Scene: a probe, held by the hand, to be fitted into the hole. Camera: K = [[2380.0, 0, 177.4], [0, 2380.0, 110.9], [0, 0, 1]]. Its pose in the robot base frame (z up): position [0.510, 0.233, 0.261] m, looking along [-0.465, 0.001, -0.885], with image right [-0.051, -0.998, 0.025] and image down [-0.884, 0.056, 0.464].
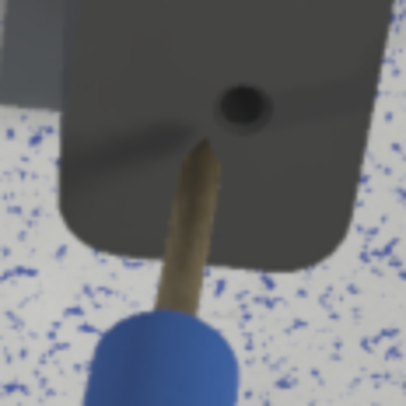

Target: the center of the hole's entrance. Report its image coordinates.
x=242, y=109
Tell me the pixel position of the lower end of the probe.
x=205, y=140
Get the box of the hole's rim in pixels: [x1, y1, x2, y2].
[220, 89, 264, 128]
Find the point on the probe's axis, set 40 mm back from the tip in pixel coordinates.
x=165, y=368
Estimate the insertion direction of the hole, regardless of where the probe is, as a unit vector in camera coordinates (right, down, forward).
[-0.02, -0.46, 0.89]
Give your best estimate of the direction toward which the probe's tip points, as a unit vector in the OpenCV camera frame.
[0.10, -0.48, 0.87]
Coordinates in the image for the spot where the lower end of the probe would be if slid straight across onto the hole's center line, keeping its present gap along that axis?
x=244, y=122
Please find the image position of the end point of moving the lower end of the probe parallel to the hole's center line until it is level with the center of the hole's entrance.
x=204, y=126
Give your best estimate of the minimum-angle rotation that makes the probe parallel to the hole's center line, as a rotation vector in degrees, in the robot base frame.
[7, 1, 0]
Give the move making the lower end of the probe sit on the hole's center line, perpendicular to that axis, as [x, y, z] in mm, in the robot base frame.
[1.7, -3.9, 0.0]
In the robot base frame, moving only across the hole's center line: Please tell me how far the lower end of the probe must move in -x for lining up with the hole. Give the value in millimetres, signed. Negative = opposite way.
-2
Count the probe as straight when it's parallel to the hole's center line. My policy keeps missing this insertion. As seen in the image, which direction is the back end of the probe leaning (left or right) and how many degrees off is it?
Left, 7 degrees
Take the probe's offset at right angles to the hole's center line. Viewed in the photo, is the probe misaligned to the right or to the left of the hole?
Left
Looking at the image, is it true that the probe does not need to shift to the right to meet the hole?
No
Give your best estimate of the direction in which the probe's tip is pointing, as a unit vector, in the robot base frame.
[0.01, -0.12, -0.99]
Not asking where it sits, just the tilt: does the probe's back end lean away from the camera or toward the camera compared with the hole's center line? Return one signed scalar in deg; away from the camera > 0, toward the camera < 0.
0
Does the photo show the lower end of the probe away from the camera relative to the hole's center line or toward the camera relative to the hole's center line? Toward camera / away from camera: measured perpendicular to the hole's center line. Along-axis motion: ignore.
Away
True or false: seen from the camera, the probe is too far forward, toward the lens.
False
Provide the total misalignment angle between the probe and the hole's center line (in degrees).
7°
